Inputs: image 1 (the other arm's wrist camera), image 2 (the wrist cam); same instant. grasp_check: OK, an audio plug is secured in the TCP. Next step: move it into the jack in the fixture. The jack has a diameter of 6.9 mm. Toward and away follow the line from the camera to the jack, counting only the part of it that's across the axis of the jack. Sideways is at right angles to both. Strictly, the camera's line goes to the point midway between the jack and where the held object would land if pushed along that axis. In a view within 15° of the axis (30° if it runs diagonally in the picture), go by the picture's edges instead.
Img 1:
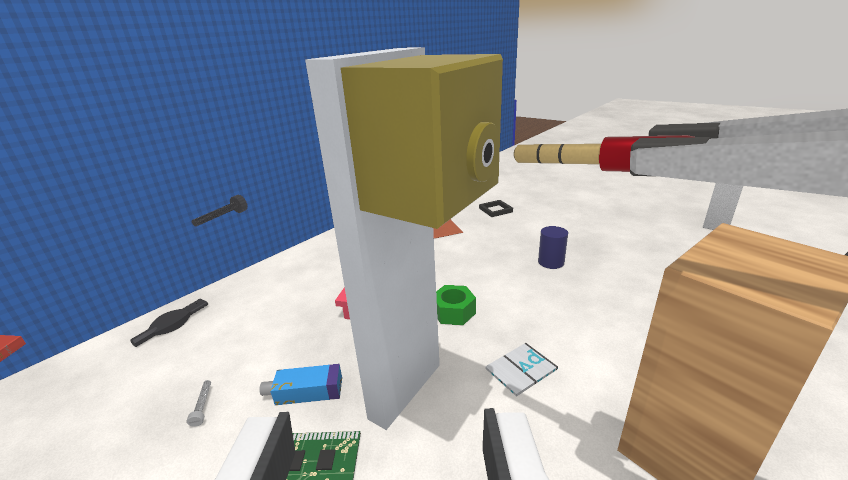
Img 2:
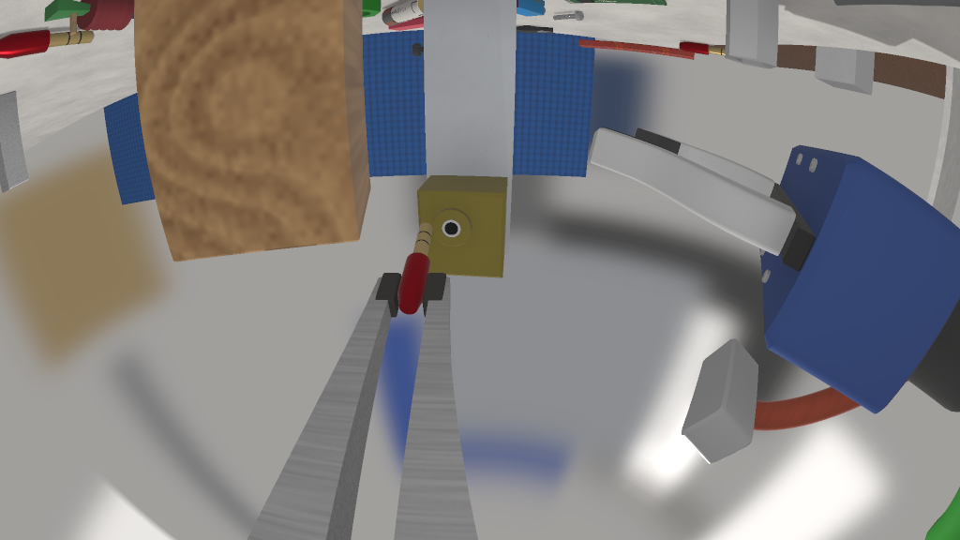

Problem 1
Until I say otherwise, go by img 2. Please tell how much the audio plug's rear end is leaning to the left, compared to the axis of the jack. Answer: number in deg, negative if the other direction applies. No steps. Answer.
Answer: -8.6
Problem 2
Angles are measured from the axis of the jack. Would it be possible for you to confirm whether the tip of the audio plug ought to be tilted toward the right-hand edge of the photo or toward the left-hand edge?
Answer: It ought to be tilted toward the right-hand edge.
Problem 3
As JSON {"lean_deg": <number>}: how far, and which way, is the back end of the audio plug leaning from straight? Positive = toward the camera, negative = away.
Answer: {"lean_deg": -4.2}
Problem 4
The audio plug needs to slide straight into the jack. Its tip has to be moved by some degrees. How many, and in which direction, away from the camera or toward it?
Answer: 4.2 degrees, away from the camera.
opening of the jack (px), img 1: [488, 152]
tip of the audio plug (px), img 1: [516, 153]
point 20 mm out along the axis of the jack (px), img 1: [546, 159]
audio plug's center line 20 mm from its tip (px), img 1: [572, 153]
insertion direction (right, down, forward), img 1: [-0.83, -0.22, 0.51]
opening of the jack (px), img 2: [451, 228]
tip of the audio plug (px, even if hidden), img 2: [426, 227]
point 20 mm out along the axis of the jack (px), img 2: [444, 245]
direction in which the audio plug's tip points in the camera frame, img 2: [0.00, -0.59, 0.81]
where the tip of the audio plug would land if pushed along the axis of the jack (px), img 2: [428, 223]
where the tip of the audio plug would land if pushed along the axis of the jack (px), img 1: [501, 151]
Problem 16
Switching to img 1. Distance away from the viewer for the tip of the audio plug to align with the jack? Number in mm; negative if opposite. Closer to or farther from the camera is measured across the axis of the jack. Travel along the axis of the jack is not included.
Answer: -12
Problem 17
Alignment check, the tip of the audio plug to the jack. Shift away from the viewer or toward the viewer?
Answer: toward
